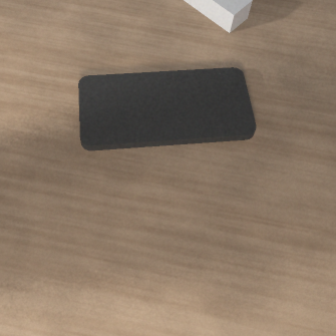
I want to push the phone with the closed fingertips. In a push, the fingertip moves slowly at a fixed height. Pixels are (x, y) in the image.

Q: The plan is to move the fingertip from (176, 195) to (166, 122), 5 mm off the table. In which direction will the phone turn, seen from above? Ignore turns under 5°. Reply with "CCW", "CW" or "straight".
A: straight
